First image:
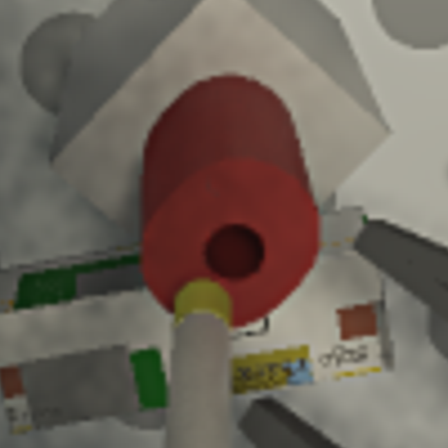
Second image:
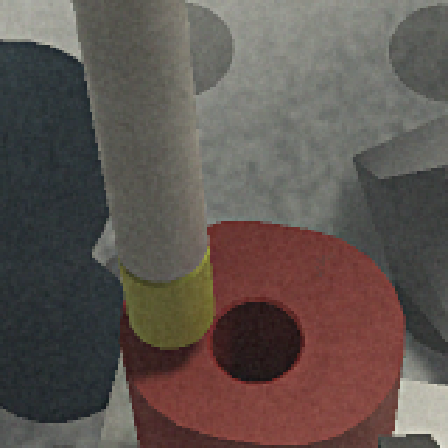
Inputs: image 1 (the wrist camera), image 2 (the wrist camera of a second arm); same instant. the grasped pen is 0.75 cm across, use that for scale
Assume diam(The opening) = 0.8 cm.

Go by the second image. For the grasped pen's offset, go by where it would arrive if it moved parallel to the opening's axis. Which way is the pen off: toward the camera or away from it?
Away from the camera, 1.3 mm.

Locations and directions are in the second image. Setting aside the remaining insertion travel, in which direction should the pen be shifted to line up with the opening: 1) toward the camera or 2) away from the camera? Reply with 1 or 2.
1

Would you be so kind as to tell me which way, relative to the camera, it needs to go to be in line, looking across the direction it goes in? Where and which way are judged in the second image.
Toward the camera

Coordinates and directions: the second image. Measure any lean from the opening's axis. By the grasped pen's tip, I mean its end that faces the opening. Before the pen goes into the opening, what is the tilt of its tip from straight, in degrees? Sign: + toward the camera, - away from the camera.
+2°

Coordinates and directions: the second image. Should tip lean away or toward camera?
away

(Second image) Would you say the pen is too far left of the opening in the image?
Yes
